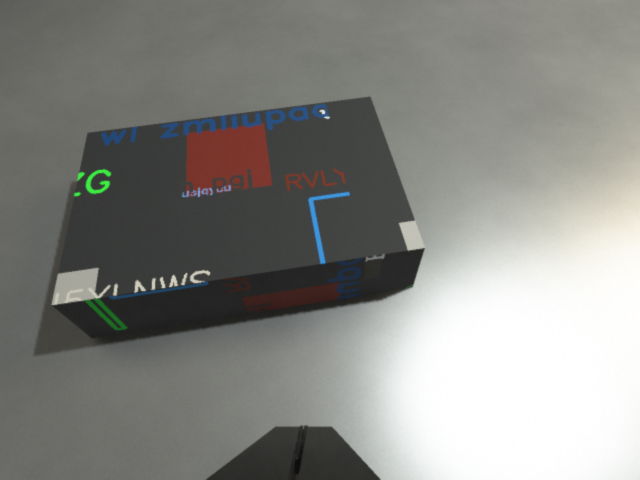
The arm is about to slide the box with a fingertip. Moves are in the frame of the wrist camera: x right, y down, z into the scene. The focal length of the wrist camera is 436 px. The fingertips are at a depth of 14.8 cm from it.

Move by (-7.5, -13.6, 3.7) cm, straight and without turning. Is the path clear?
No.

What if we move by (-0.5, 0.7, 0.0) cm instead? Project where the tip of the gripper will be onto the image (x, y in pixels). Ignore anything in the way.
(288, 452)
